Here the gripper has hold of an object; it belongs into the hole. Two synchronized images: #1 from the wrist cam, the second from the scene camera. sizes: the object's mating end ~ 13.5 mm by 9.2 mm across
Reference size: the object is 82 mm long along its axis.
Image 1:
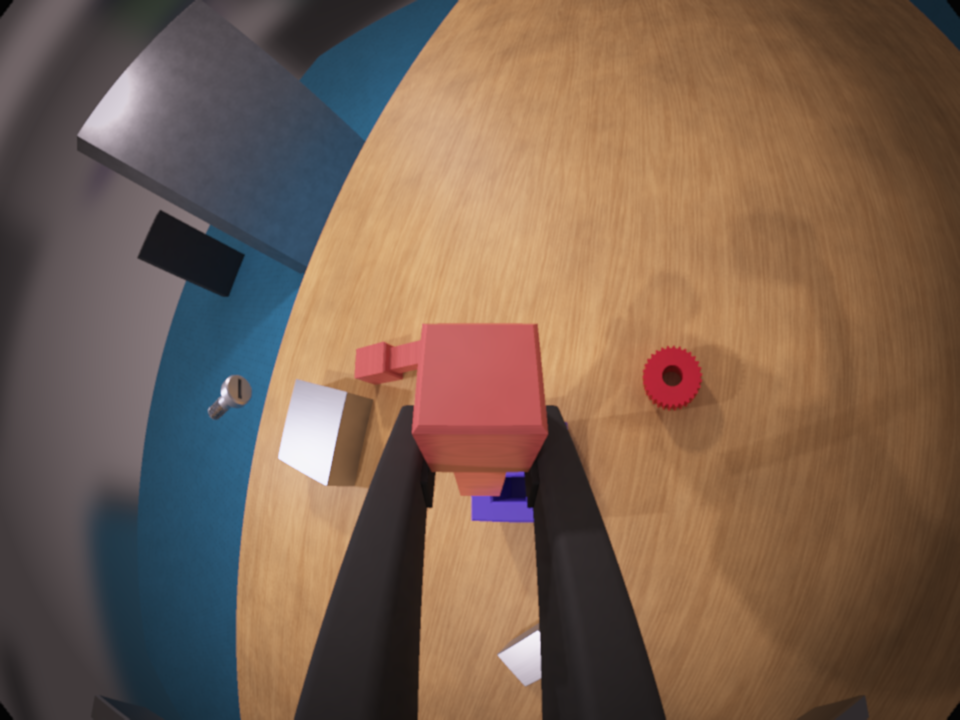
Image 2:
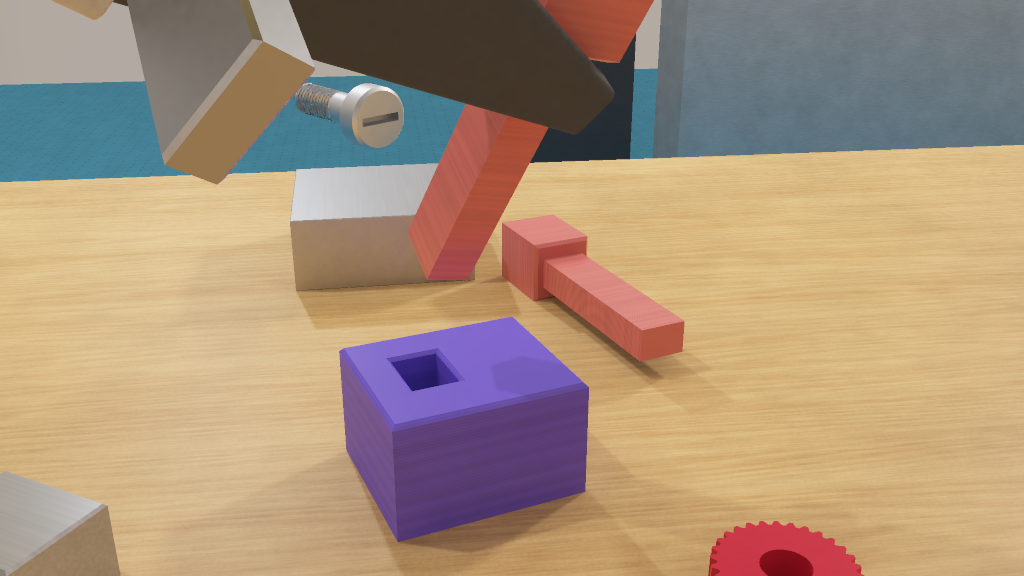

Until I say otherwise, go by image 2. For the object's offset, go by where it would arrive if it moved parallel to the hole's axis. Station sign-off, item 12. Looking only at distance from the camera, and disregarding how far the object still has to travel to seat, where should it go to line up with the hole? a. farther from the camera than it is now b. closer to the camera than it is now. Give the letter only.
b

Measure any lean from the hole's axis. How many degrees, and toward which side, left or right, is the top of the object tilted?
21 degrees, right

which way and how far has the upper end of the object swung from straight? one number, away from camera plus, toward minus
-22°

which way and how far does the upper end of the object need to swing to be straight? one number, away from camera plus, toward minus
+22°

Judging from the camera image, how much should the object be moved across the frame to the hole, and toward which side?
3.4 mm toward the left

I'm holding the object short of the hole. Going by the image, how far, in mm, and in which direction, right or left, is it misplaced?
3.4 mm, right

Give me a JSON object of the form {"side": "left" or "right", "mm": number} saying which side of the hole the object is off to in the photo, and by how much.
{"side": "right", "mm": 3.4}
